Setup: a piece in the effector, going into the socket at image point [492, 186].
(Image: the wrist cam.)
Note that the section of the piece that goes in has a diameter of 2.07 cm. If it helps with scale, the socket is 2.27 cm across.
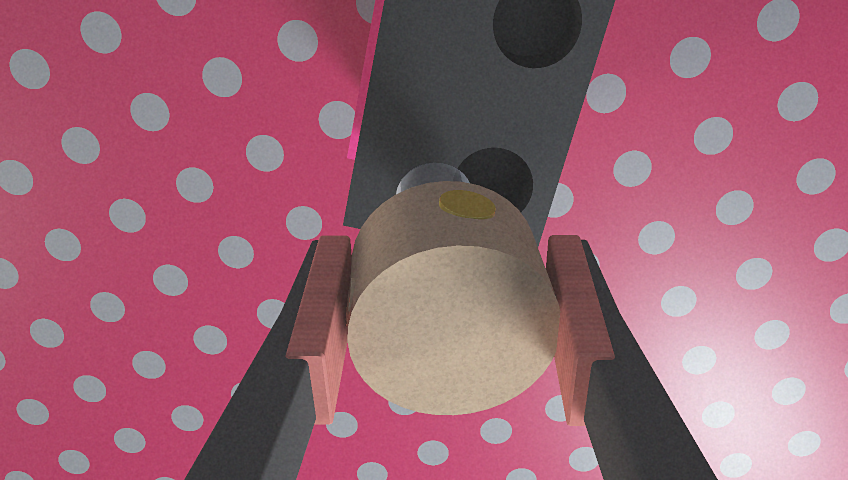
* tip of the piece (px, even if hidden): [434, 196]
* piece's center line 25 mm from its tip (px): [441, 244]
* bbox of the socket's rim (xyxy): [452, 147, 532, 224]
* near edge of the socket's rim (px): [489, 147]
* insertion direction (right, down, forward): [0.01, -0.41, 0.91]
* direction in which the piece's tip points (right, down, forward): [-0.06, -0.53, 0.85]
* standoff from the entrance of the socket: 9 mm
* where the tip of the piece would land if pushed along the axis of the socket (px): [434, 185]
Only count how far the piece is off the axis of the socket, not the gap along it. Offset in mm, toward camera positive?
2 mm
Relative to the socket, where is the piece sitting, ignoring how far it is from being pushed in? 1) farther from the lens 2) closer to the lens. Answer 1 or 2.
2
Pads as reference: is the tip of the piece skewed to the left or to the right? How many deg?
5° left
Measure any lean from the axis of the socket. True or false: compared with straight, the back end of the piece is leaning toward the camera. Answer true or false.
false
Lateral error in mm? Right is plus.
-16 mm
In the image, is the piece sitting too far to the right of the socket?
No
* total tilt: 9°
